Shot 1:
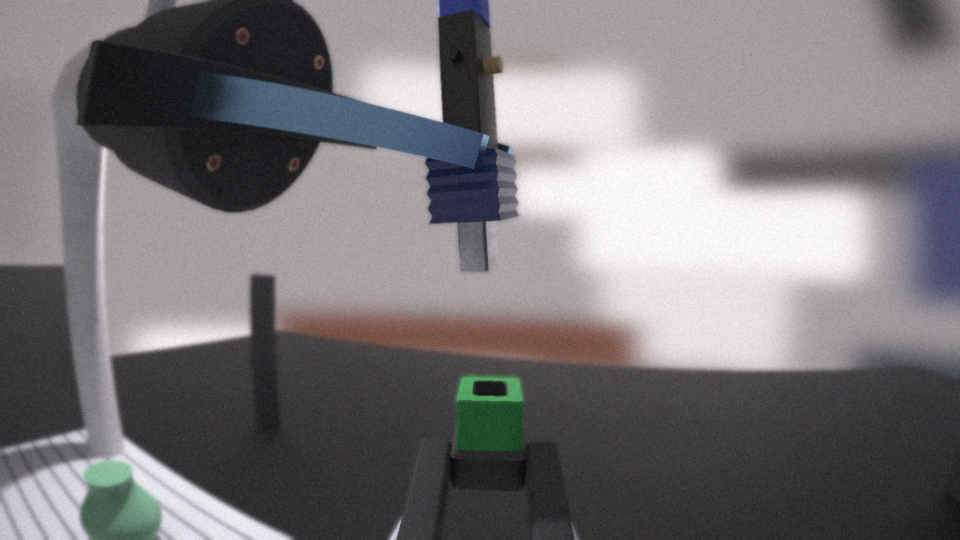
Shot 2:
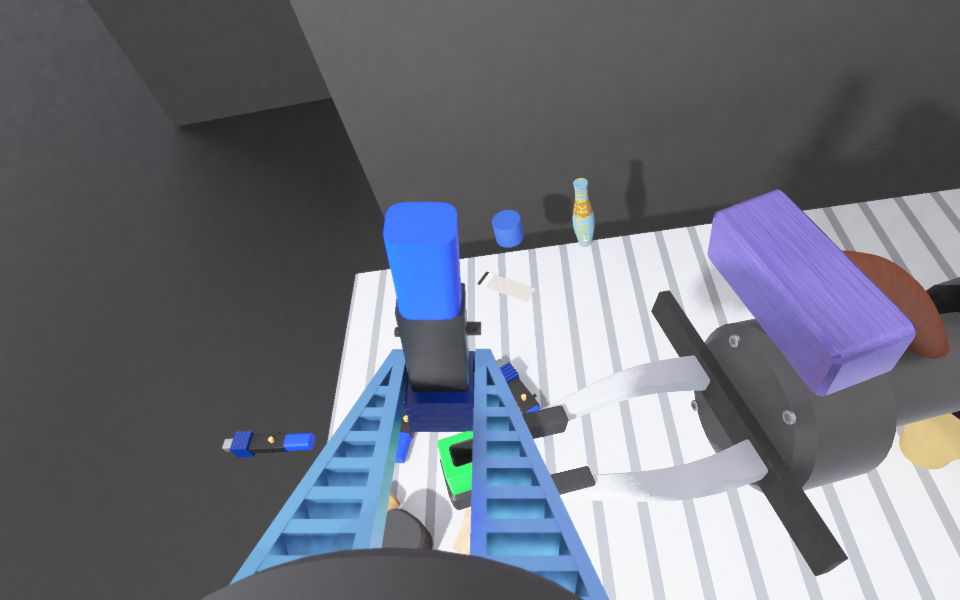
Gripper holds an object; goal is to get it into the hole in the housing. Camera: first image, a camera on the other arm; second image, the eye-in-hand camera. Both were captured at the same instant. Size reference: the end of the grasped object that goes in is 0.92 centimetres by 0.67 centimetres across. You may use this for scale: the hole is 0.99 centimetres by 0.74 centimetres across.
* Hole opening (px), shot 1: (490, 388)
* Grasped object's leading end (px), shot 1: (479, 268)
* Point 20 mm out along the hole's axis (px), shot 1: (492, 304)
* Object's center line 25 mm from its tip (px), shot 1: (473, 159)
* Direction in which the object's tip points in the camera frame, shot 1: [0.06, 0.98, 0.18]
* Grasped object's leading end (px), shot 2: (446, 421)
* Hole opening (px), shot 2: (466, 451)
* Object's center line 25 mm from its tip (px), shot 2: (441, 378)
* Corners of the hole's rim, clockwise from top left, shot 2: (449, 446), (478, 437), (484, 457), (454, 466)
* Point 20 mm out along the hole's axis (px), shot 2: (456, 422)
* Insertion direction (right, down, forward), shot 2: [0.12, 0.63, 0.76]
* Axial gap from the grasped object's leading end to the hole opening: 28 mm
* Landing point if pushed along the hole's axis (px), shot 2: (462, 462)
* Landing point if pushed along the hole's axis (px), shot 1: (477, 384)
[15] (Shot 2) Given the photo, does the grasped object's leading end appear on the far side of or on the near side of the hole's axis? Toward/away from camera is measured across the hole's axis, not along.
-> Near side
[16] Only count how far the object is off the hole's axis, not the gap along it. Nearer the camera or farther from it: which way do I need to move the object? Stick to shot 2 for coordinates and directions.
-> Farther from it.
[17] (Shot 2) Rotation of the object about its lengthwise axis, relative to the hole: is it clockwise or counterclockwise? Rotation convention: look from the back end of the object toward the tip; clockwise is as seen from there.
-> Clockwise
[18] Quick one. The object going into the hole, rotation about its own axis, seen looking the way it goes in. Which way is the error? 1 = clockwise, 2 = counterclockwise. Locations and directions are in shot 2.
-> 1
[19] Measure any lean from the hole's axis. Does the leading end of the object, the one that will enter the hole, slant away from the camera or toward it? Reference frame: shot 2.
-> away
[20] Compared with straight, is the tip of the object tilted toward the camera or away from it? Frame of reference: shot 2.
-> The tip is tilted 5° away from the camera.
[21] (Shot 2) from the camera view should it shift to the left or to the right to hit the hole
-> to the right
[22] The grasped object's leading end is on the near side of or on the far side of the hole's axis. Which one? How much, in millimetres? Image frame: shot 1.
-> Far side, 2 mm
